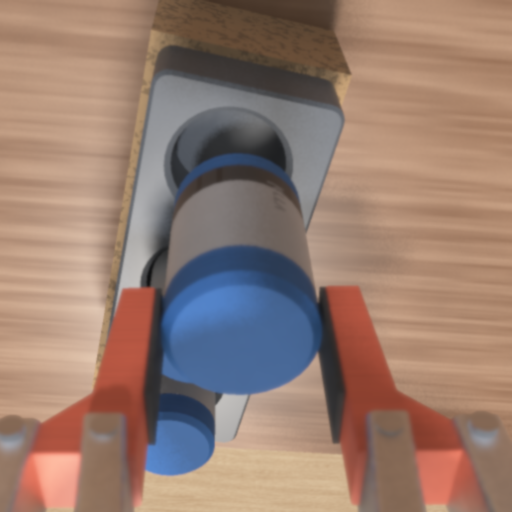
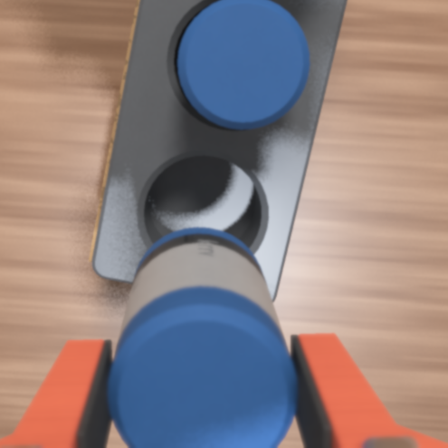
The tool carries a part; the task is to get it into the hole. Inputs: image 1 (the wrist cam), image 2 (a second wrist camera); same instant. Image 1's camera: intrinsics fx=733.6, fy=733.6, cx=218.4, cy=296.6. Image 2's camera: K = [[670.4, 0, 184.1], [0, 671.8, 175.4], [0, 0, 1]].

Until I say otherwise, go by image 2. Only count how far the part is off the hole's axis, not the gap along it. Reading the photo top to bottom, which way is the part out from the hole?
Toward the bottom

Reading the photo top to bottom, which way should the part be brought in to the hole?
Toward the top

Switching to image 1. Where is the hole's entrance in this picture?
[228, 168]

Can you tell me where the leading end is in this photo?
[236, 207]

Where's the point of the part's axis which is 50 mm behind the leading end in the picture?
[240, 328]

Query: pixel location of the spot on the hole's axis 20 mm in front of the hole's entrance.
[229, 199]

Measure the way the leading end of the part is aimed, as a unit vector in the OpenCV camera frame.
[0.00, -0.60, 0.80]

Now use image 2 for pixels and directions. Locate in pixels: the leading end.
[198, 288]

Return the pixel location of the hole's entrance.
[202, 215]

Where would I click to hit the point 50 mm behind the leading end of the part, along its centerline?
[202, 387]

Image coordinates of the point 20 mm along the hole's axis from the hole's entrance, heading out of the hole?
[204, 232]

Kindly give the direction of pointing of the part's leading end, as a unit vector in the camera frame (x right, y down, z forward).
[0.01, -0.18, 0.98]

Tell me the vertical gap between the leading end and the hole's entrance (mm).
40 mm

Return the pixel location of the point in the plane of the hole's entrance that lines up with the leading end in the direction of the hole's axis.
[197, 243]

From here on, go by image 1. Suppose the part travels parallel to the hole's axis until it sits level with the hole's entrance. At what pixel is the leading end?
[234, 141]
